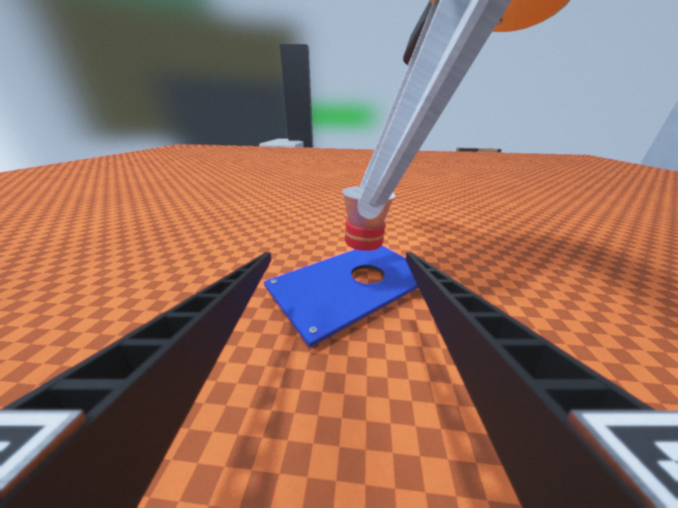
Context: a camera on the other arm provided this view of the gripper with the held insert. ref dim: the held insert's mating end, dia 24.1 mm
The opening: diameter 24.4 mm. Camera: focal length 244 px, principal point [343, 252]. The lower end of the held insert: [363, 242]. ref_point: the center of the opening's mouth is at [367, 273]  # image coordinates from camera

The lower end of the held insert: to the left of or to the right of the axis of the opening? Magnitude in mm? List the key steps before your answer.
Lower end at [363, 242], opening at [367, 273]
Gap along the axis ≈ 29.9 mm
Pushed straight in, it lands at [361, 281]
Its miss has a component of 5.9 px to the left
Scale that way ≈ 1.43 px/mm
Offset = 5.9 / 1.43 = 4.1 mm
Answer: left, 4.1 mm
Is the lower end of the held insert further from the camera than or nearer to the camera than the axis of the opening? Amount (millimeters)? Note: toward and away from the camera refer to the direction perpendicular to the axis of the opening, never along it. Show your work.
Lower end at [363, 242], opening at [367, 273]
Gap along the axis ≈ 29.9 mm
Pushed straight in, it lands at [361, 281]
Its miss has a component of 8.0 px nearer to the camera
Scale that way ≈ 0.82 px/mm
Offset = 8.0 / 0.82 = 9.8 mm
Answer: nearer, 9.8 mm
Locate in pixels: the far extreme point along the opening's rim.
[368, 264]
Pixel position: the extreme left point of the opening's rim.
[350, 272]
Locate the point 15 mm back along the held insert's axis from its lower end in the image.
[365, 219]
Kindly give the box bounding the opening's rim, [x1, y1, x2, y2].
[350, 264, 384, 283]
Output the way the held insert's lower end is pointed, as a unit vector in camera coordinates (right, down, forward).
[-0.05, 0.88, 0.48]
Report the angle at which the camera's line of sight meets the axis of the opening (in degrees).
56 deg
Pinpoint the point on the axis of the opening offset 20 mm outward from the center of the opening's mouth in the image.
[369, 249]
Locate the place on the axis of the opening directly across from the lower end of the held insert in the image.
[370, 236]
